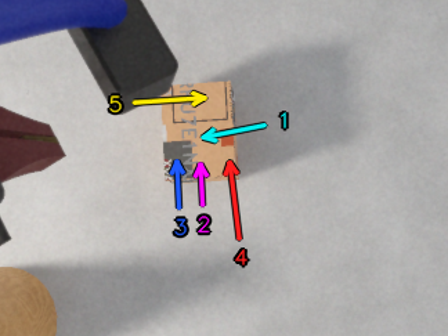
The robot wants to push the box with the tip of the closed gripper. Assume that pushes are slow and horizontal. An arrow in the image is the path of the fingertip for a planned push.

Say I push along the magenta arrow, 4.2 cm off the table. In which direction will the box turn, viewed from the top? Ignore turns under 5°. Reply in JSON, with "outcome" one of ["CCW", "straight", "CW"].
{"outcome": "straight"}
